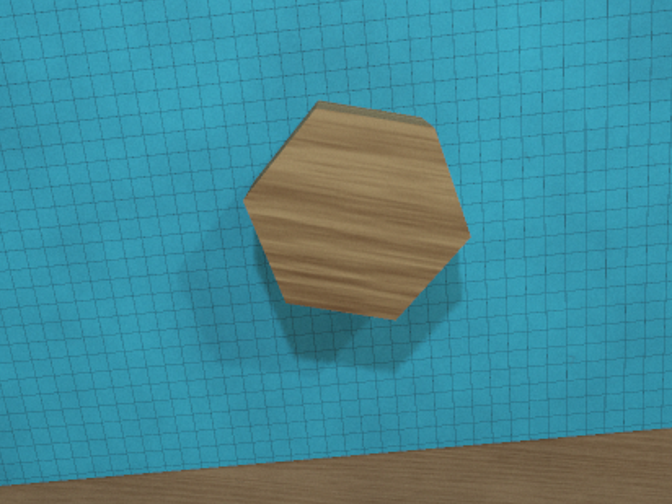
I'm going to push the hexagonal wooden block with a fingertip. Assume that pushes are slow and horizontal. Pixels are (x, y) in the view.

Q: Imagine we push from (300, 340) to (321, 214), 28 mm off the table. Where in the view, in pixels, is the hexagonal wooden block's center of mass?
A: (355, 207)

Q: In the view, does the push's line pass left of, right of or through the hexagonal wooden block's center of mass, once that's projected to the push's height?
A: Left of it

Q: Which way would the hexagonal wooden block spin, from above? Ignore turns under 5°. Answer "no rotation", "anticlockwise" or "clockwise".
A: clockwise
